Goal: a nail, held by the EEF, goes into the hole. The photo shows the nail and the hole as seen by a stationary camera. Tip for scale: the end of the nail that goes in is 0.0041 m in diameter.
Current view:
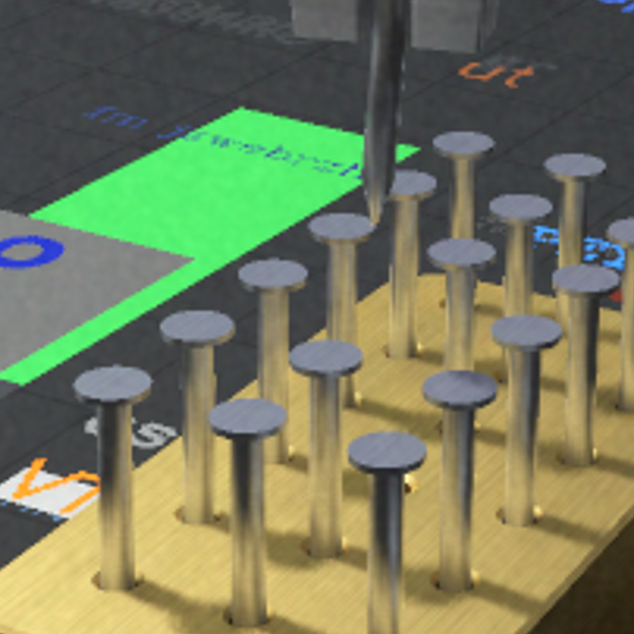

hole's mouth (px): [394, 484]
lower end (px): [374, 224]
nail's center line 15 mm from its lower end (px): [383, 111]
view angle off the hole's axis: 62°
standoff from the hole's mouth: 42.8 mm
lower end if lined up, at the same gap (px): [399, 185]
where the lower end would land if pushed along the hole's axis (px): [370, 532]
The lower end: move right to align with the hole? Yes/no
yes
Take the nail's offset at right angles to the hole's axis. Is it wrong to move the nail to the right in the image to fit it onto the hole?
No
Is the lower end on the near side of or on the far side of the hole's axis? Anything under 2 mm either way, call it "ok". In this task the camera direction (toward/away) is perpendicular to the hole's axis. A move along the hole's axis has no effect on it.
near side
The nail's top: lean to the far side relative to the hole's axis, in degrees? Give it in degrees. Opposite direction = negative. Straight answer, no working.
-2
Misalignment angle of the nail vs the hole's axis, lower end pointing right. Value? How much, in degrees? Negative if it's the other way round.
-4
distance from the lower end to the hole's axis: 13.3 mm
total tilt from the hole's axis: 4°
